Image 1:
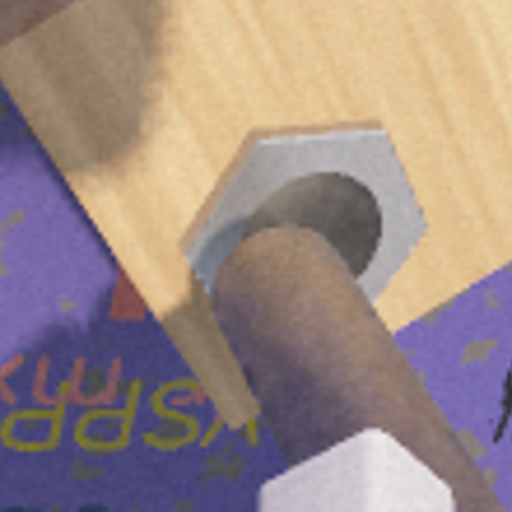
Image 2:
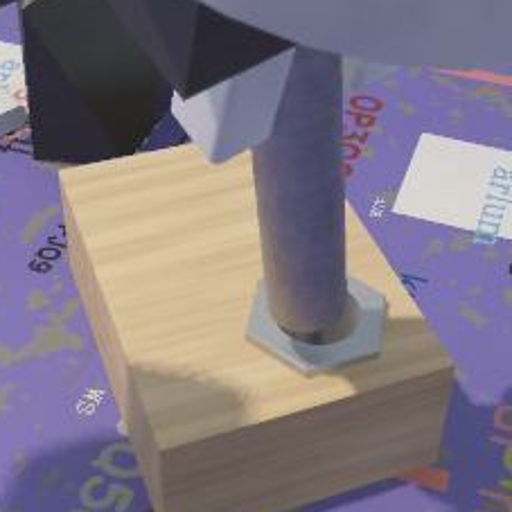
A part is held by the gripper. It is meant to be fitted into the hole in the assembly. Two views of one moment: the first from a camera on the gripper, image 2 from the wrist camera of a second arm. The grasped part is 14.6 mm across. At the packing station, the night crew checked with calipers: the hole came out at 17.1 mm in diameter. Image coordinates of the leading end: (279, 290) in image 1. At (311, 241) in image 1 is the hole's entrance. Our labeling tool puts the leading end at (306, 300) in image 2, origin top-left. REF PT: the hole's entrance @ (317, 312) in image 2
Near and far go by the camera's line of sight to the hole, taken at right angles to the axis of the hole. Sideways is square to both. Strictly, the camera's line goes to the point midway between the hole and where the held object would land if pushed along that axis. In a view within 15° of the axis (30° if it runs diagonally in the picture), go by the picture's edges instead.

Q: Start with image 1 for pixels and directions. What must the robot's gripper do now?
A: Swing the part's rear end 6° further from the camera, pivoting on its leading end. Shift the part 5.8 mm to the right and 5.8 mm further from the camera. Then slide it straight in.
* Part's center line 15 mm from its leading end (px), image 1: (320, 363)
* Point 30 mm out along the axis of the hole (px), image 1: (422, 397)
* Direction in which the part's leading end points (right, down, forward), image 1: [-0.28, -0.60, 0.75]
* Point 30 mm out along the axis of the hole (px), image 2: (326, 192)
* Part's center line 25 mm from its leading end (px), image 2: (300, 202)
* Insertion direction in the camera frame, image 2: [-0.04, 0.77, 0.64]
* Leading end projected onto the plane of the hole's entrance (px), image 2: (304, 341)
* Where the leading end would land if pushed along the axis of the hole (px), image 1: (244, 237)

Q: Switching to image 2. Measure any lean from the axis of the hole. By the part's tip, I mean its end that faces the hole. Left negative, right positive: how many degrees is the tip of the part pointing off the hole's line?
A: 5°

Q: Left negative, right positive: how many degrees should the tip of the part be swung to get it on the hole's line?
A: -5°

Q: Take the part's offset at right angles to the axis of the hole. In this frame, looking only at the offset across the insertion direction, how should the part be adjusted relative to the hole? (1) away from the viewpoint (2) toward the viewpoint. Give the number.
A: 1

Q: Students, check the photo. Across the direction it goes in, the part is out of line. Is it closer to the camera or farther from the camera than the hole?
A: Closer
